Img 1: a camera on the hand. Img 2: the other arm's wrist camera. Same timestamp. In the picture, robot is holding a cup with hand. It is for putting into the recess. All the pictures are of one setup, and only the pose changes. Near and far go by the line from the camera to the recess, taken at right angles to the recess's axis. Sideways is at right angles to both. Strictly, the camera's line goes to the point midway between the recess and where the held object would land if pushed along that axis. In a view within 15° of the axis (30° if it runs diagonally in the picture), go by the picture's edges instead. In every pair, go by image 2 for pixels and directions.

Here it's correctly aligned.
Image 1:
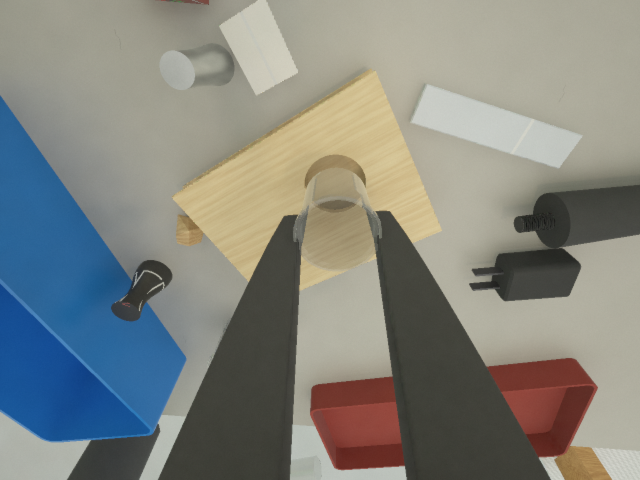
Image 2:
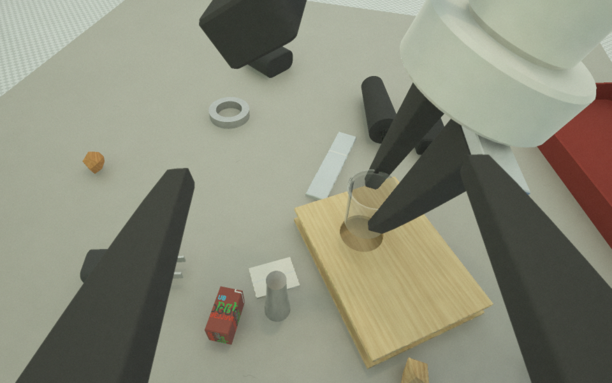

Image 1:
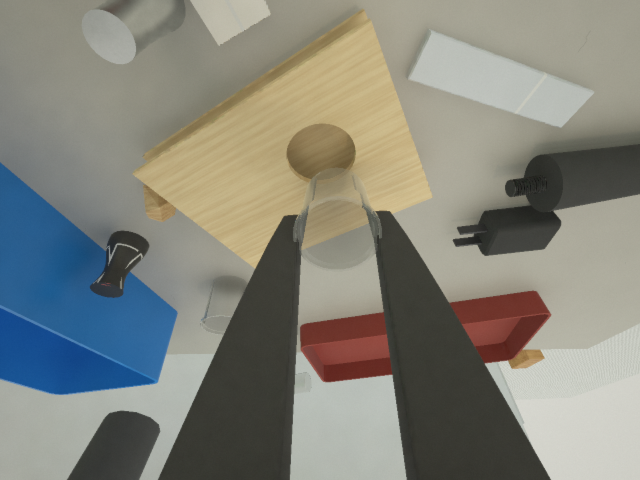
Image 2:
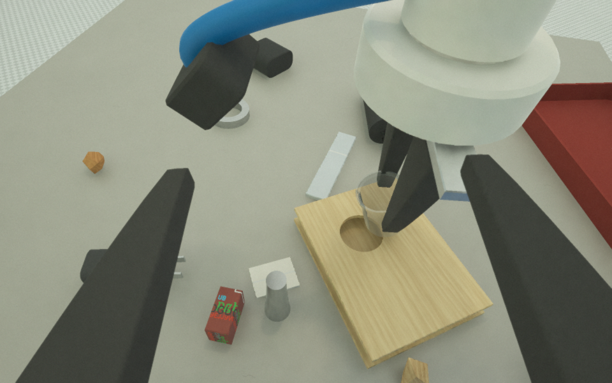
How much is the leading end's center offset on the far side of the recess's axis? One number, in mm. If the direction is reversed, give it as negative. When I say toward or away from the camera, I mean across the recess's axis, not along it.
10.4

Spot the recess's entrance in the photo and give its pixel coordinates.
(361, 232)

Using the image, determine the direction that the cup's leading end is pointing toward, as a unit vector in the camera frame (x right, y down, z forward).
[0.24, 0.58, 0.78]

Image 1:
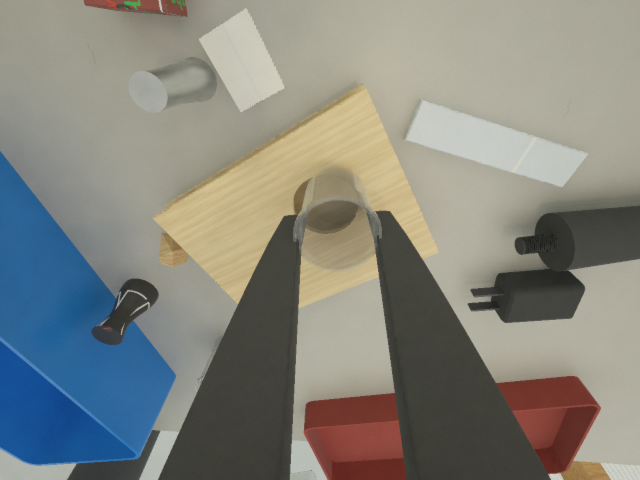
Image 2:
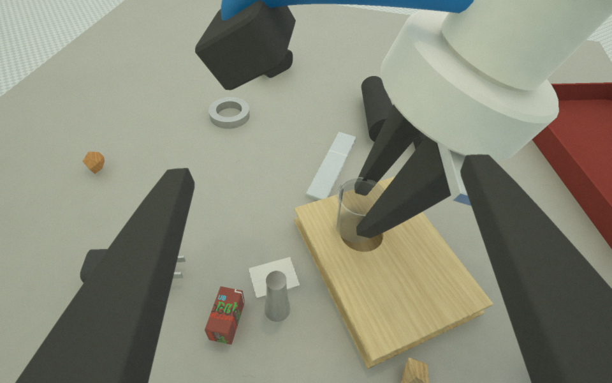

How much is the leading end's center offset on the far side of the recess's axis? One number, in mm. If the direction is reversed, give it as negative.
3.9

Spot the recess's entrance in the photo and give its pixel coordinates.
(361, 232)

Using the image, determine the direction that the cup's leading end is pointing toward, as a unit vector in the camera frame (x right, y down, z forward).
[-0.04, 0.64, 0.77]

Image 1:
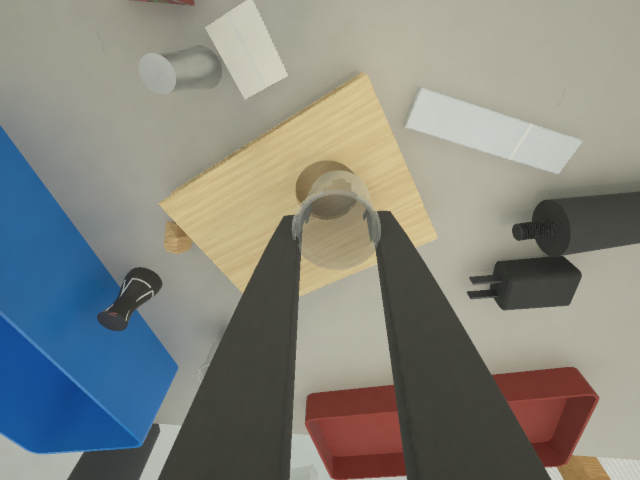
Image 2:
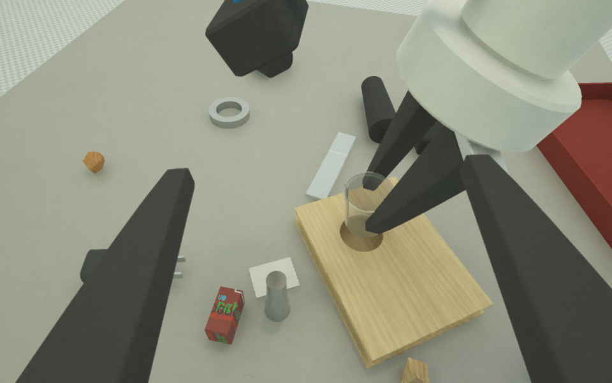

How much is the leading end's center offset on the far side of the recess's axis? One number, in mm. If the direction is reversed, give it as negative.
6.0

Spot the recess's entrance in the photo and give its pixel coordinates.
(361, 232)

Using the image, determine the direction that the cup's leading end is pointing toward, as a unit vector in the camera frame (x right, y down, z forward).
[0.05, 0.60, 0.80]

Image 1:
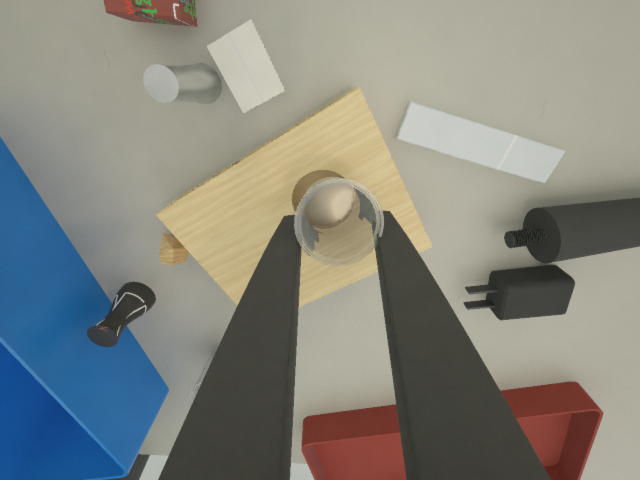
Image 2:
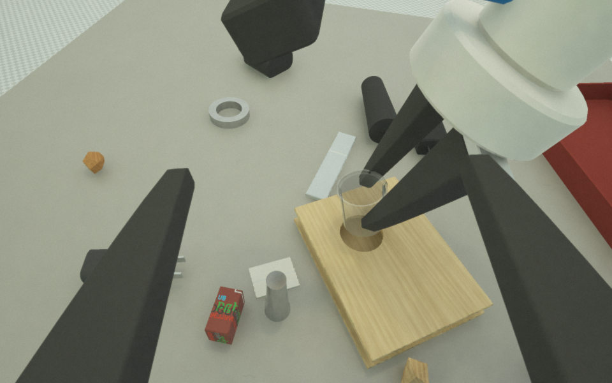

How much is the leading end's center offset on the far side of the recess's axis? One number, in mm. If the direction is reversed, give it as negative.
4.5

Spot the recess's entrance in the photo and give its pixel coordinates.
(361, 232)

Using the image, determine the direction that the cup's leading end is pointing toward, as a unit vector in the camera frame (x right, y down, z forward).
[0.14, 0.68, 0.72]

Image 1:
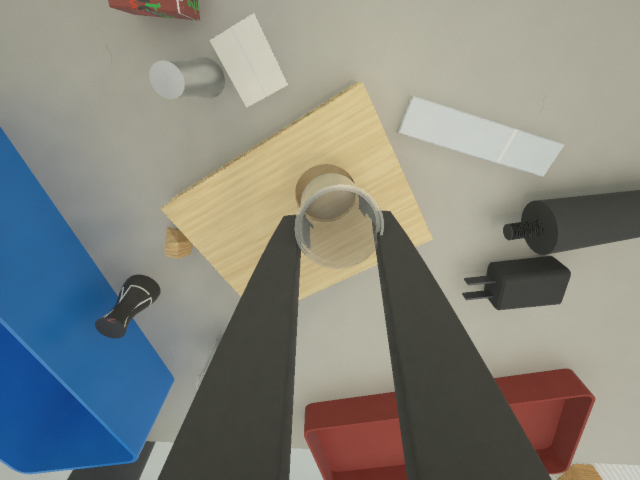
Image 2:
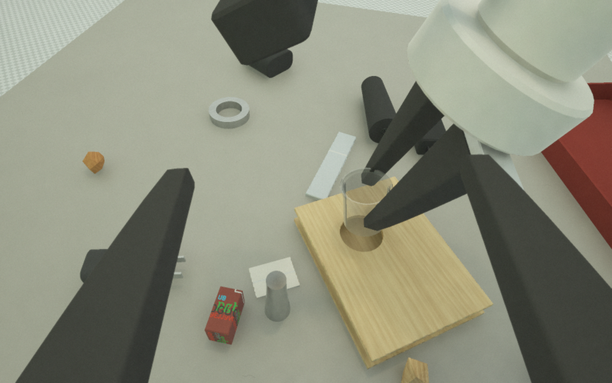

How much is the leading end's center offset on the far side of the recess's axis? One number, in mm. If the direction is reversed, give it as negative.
2.3

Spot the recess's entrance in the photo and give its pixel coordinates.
(361, 232)

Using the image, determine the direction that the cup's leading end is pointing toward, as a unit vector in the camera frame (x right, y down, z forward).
[0.07, 0.69, 0.72]
